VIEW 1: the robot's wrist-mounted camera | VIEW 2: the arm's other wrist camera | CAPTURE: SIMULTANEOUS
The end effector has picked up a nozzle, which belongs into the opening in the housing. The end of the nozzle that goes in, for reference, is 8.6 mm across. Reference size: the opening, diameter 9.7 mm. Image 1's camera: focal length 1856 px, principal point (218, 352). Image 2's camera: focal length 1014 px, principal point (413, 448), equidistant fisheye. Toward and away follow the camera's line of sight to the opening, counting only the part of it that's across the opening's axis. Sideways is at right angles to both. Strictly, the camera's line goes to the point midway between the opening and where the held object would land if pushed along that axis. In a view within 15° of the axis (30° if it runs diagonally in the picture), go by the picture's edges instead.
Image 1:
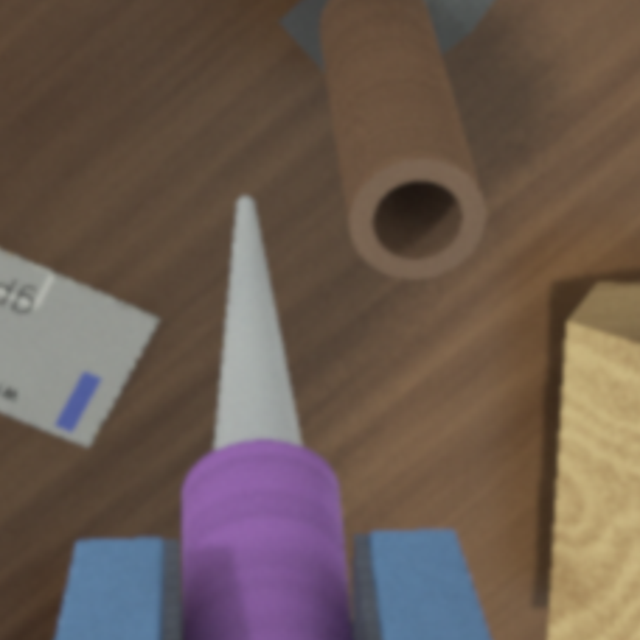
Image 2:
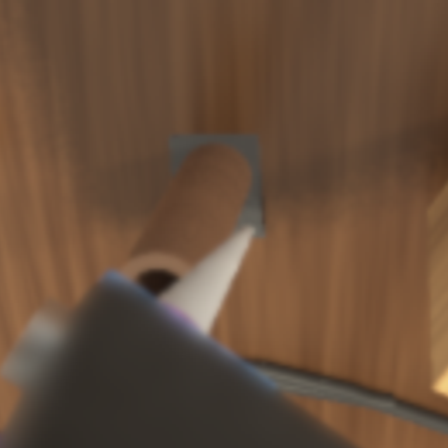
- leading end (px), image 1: (245, 203)
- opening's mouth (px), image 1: (417, 220)
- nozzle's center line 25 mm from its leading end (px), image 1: (253, 355)
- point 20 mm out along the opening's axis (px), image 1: (438, 316)
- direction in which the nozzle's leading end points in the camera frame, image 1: [-0.02, -0.64, 0.77]
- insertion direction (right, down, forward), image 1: [-0.01, -0.54, 0.84]
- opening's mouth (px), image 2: (159, 296)
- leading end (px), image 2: (247, 230)
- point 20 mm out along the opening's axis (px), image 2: (130, 362)
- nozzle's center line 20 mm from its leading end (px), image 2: (211, 279)
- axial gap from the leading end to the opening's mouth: 1.9 mm
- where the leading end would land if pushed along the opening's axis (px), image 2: (249, 225)
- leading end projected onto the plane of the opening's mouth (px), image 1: (245, 194)

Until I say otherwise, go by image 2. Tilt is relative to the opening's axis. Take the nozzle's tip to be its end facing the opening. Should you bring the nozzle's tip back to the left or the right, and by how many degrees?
The left, 7°

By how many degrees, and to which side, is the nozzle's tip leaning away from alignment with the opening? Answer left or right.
7 degrees, right

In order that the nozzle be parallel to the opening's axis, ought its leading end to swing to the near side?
yes

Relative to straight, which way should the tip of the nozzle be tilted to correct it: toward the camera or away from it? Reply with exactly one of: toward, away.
toward

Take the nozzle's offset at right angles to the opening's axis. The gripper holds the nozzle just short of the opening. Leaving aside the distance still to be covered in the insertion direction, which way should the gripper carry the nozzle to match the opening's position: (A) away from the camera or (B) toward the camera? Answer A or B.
A

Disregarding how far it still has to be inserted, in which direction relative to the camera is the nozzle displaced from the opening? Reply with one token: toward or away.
toward
